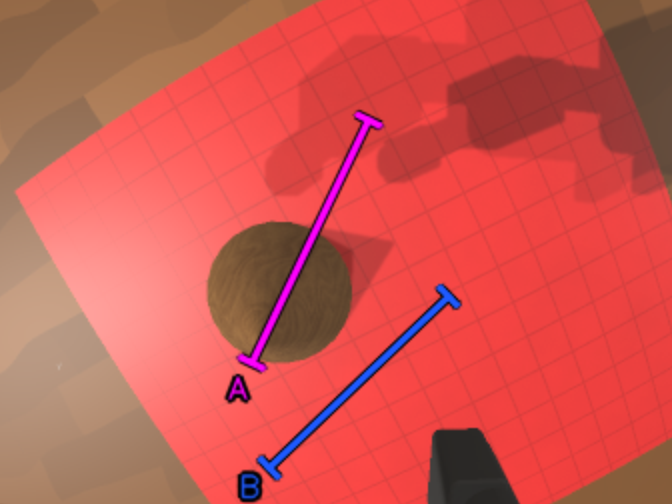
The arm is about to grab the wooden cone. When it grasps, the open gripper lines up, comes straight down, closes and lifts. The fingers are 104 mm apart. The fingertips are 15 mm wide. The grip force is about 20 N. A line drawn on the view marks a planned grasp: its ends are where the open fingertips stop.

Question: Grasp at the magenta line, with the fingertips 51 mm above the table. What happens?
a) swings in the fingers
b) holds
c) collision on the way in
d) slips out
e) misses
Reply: b
